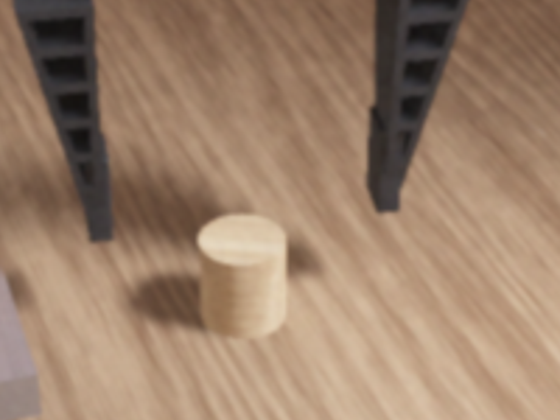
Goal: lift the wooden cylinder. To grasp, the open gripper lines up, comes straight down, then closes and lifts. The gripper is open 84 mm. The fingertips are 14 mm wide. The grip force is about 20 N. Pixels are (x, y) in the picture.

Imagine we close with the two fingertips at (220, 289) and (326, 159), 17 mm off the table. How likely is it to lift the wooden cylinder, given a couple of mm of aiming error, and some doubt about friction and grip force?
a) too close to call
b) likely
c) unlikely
a
